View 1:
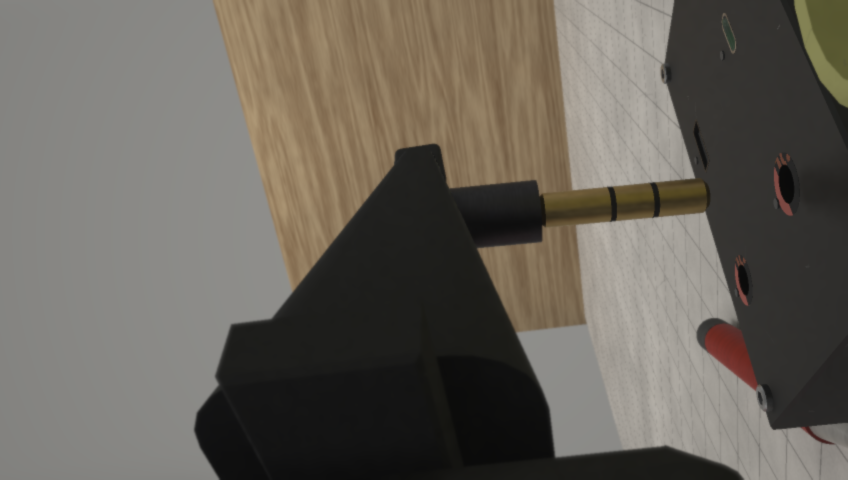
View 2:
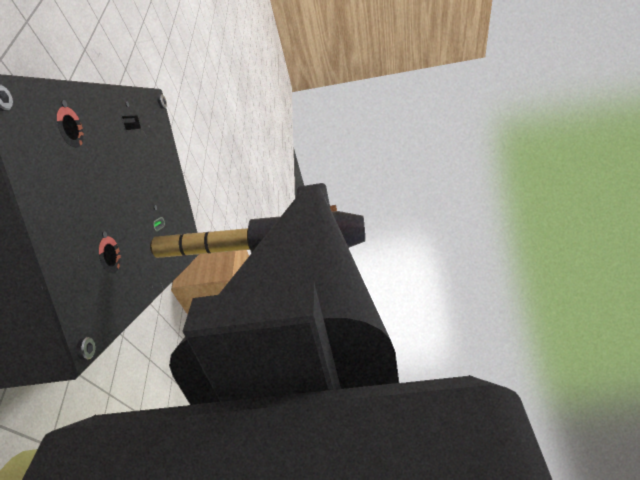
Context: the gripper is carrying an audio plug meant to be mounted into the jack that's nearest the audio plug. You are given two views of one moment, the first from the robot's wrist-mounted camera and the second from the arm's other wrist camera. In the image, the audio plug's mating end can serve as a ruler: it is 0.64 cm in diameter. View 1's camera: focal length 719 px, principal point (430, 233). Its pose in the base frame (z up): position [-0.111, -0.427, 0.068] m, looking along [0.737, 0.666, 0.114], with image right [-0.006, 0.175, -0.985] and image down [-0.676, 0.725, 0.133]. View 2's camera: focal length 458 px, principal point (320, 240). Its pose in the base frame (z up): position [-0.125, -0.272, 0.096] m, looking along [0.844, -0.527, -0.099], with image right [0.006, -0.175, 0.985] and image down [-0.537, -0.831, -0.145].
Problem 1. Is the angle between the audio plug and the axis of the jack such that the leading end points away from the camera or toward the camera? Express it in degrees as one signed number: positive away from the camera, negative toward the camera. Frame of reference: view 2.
-1

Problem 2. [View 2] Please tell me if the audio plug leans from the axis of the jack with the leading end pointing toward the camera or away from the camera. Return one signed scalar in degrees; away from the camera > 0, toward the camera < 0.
-1

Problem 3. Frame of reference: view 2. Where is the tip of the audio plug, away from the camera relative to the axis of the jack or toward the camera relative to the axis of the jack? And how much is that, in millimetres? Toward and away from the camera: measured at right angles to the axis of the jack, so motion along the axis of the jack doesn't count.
Away, 0.1 mm

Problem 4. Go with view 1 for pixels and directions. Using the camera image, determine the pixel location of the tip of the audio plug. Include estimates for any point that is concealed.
(706, 194)

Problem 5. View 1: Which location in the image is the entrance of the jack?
(786, 184)

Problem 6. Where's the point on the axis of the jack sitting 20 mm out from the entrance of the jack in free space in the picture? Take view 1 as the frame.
(670, 199)

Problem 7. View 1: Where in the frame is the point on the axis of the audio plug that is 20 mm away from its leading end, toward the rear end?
(593, 205)

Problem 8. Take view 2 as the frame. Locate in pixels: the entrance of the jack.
(110, 255)

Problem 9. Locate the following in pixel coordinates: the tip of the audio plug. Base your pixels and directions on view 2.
(153, 247)

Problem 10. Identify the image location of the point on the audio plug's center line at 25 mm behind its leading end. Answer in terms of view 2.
(236, 240)

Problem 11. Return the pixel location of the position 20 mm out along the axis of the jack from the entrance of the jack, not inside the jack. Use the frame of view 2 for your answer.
(173, 245)

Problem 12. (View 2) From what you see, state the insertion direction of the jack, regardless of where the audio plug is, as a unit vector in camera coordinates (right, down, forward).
[-0.98, 0.14, 0.10]

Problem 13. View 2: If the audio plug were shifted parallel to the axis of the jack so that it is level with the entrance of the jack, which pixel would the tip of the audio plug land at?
(110, 254)

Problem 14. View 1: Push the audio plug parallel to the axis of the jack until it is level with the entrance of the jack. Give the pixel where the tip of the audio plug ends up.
(785, 184)
